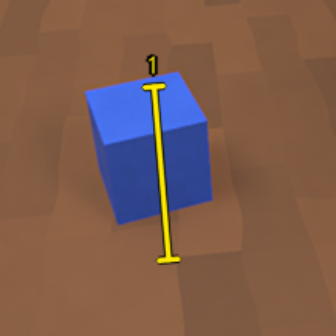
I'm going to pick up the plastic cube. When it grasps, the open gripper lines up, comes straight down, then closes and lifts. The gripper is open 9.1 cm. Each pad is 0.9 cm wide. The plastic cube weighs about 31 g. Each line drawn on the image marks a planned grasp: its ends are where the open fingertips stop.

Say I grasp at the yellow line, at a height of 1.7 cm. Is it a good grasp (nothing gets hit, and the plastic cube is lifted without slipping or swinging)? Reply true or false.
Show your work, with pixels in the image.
Open fingertips: [154, 86] and [168, 259]
Way in: clear.
The fingers overlap it by 1.5 cm from their tips.
Width at the pads: 3.3 cm
Once gripped, the pads press on it about 5° from head-on.
Weight: about 31 g
Center of mass: [148, 146], 0.4 cm horizontally from the middle of where it's gripped
The pads can hold that.
Answer: true
